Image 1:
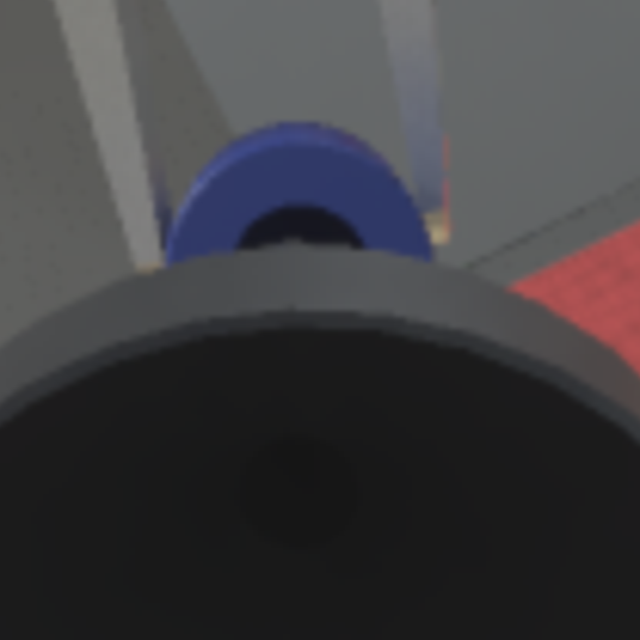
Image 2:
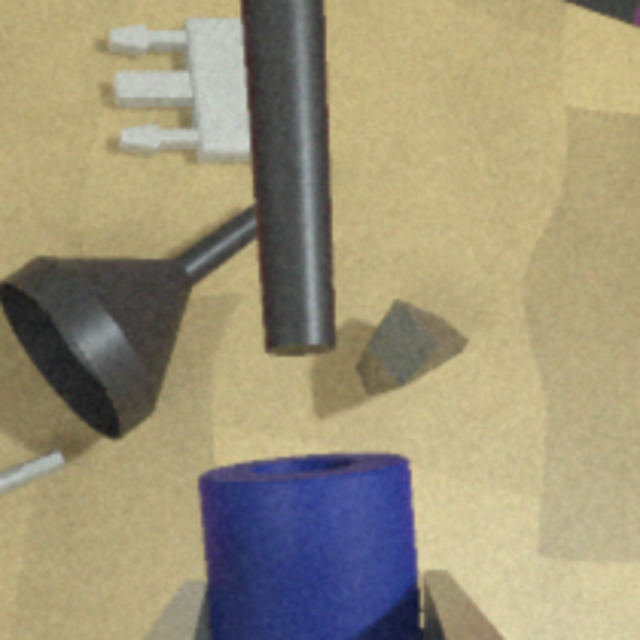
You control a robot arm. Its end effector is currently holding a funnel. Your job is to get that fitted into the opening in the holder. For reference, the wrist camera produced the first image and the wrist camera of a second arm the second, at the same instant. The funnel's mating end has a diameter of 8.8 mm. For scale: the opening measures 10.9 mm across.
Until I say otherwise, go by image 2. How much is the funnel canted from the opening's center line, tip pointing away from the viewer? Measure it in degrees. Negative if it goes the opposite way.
-11
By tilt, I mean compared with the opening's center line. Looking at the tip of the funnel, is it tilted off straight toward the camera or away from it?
Toward
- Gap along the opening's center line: 11 mm
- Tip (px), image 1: (292, 287)
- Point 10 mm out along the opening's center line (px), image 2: (295, 364)
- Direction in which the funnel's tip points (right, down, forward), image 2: [0.06, 0.99, -0.12]
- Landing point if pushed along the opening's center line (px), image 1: (292, 272)
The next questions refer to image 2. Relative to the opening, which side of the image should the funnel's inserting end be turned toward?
Right
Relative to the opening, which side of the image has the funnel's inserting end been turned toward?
Left
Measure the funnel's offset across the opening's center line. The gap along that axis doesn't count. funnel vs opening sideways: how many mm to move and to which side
1 mm, left
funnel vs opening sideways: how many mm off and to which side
1 mm, right
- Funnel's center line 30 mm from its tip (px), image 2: (285, 56)
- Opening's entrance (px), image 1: (300, 273)
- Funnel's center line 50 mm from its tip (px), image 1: (299, 546)
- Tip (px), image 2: (300, 350)
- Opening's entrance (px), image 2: (303, 465)
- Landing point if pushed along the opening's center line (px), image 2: (310, 465)
